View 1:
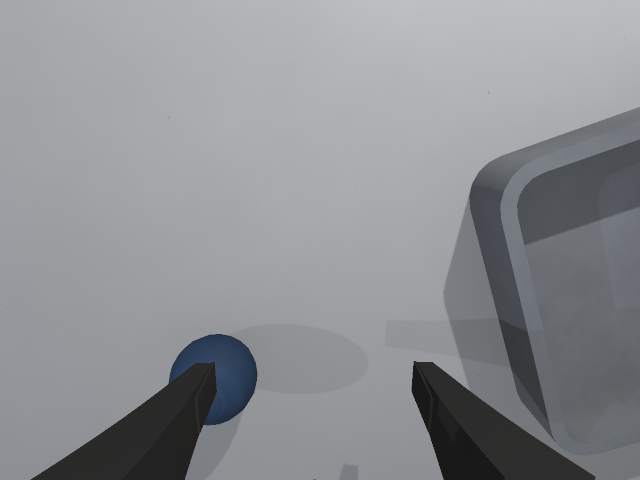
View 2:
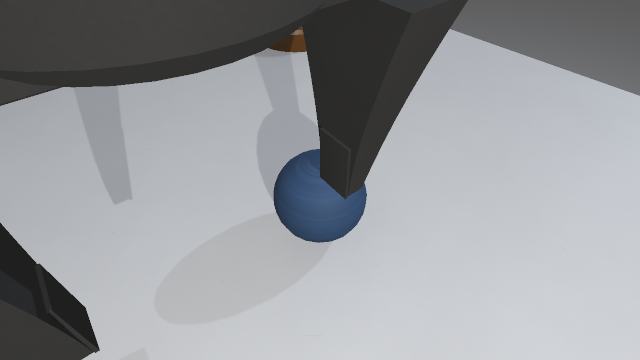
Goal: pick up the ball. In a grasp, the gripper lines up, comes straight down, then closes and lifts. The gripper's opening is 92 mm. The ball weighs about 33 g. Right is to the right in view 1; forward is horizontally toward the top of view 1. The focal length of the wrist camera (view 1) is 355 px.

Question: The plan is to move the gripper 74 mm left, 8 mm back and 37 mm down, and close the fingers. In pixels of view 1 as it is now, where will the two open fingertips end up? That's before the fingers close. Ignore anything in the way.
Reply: (105, 350) and (266, 349)

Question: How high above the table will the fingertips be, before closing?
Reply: 16 mm

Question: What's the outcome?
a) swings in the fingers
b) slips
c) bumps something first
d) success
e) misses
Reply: d

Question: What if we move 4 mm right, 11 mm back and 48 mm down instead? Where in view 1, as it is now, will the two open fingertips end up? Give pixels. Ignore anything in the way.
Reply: (244, 343) and (396, 343)

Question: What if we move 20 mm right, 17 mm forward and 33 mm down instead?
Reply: (266, 311) and (434, 311)

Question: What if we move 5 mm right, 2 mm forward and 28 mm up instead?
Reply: (209, 416) and (444, 414)

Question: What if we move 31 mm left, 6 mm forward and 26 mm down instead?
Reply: (168, 337) and (341, 337)
